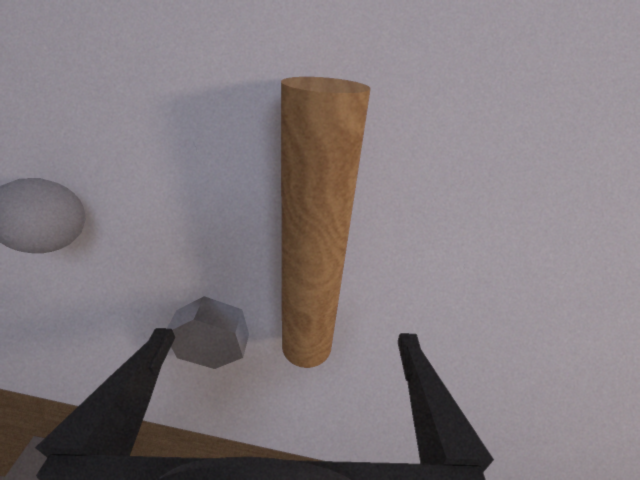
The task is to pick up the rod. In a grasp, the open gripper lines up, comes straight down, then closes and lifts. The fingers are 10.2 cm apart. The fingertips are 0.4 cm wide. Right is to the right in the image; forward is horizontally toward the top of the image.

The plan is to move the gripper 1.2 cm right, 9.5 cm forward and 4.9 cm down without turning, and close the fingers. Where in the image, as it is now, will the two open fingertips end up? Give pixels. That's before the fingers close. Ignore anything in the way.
[188, 84] and [439, 87]

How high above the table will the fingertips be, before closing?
0.8 cm

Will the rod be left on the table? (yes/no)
no

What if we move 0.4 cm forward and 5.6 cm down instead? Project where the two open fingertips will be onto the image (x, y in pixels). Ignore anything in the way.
[210, 252] and [381, 255]

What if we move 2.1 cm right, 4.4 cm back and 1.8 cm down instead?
[242, 355] and [417, 359]
